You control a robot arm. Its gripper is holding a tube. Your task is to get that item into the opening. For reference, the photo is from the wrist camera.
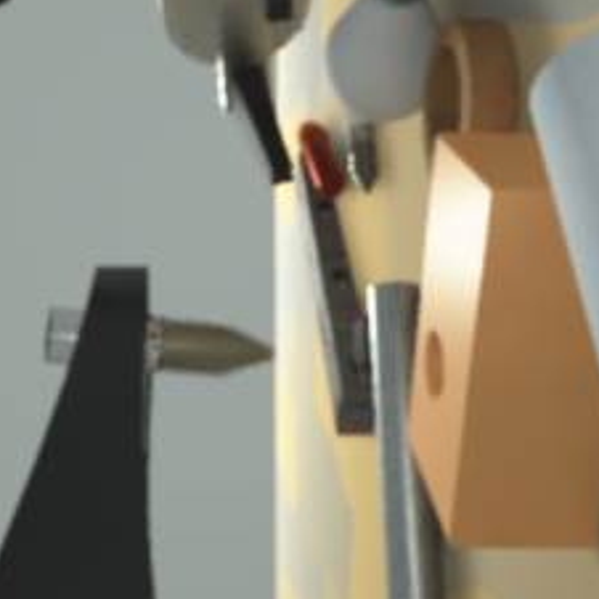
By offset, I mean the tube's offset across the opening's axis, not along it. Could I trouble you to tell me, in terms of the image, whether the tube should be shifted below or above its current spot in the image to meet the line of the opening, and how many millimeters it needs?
Below, 1.5 mm
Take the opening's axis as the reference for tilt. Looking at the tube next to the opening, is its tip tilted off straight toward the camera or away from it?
Its tip is tilted off away from the camera.
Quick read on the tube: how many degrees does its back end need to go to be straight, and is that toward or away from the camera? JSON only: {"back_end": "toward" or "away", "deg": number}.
{"back_end": "away", "deg": 4.0}
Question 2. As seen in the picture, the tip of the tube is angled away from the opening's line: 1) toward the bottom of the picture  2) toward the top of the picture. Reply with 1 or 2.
1
